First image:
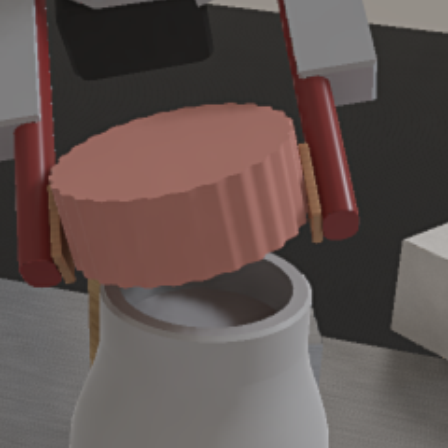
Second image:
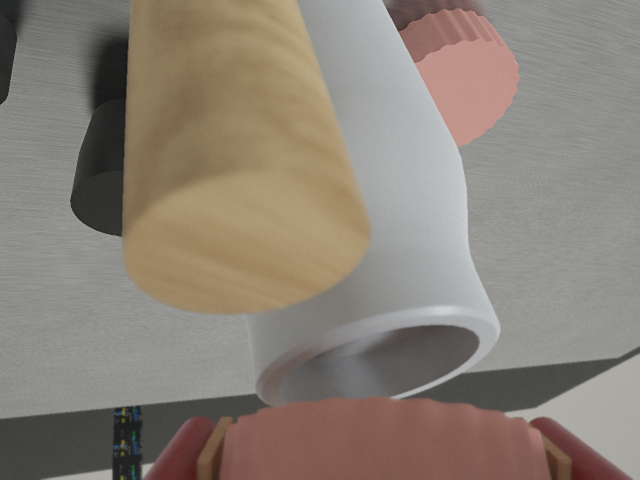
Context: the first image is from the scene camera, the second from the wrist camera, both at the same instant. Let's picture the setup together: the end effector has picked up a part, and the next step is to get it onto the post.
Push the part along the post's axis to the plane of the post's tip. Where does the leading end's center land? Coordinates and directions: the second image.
(360, 374)
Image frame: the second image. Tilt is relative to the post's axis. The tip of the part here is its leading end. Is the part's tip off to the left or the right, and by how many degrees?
The right, 14°
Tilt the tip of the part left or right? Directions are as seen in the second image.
Left
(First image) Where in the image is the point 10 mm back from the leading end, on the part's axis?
(180, 187)
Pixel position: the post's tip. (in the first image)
(206, 284)
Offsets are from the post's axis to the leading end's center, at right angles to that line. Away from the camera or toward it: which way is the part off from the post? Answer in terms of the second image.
toward
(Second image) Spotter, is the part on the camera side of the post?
Yes
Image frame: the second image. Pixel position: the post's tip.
(380, 371)
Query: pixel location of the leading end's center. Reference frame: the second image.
(379, 446)
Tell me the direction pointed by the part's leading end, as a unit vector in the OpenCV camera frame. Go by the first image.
[0.19, 0.88, 0.44]
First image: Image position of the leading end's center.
(190, 228)
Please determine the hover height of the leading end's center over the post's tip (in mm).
13.3
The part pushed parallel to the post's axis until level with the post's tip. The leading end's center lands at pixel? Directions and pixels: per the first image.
(188, 281)
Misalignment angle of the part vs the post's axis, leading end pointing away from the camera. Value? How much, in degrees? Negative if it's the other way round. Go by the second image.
+4
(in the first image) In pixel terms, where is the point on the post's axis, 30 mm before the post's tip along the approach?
(212, 160)
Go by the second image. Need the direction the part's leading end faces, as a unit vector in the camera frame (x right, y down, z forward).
[0.04, -0.81, 0.58]
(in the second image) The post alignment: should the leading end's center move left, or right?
right
